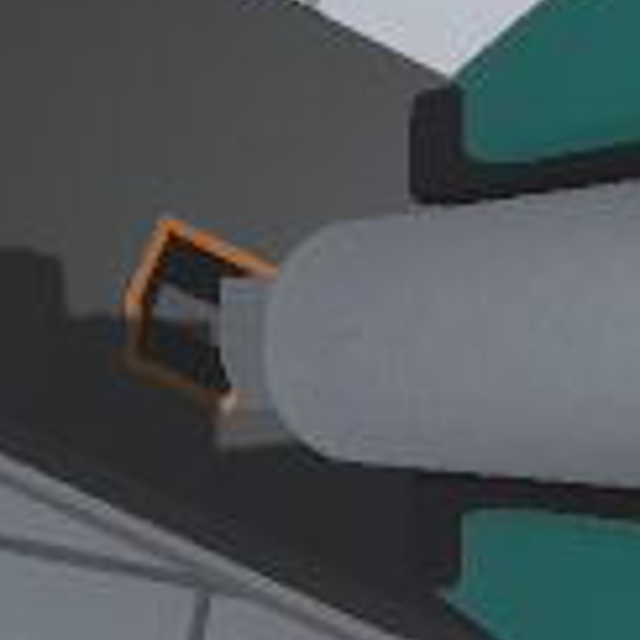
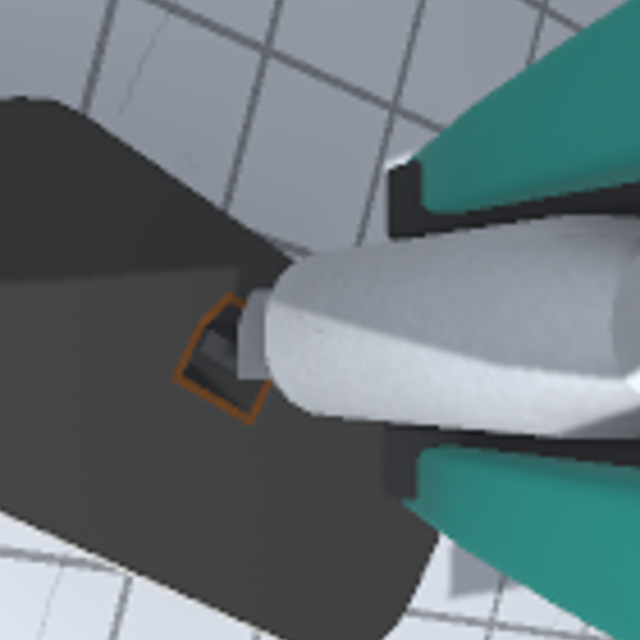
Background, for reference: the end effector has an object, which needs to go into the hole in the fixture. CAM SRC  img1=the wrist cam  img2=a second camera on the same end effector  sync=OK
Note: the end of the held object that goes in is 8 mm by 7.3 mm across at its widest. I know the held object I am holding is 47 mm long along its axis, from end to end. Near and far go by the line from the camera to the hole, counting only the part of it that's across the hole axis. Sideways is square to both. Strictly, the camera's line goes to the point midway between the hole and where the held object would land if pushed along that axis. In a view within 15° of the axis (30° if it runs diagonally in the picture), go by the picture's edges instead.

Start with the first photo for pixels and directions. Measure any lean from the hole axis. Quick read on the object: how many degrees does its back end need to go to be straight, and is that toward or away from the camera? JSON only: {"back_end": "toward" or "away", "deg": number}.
{"back_end": "toward", "deg": 6}
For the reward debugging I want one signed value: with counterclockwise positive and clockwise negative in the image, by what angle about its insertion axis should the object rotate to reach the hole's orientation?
-26°
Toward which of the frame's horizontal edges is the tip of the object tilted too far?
Toward the top edge
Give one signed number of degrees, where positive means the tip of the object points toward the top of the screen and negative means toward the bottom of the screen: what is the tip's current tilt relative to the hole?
12
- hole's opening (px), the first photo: (206, 318)
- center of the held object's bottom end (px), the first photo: (281, 344)
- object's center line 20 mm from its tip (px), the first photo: (473, 340)
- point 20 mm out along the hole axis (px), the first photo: (298, 259)
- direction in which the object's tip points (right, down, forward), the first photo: [-0.37, -0.01, 0.93]
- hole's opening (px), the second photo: (234, 356)
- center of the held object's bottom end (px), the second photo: (279, 336)
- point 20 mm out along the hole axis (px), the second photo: (379, 389)
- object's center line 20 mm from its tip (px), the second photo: (406, 332)
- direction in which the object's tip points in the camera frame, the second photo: [-0.37, -0.01, 0.93]
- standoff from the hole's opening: 9.2 mm
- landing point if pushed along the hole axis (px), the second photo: (218, 324)
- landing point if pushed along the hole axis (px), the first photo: (240, 365)
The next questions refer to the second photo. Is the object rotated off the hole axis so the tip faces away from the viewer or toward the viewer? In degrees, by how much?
12 degrees away
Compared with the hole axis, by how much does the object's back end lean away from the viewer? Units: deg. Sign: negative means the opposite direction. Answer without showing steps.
-12
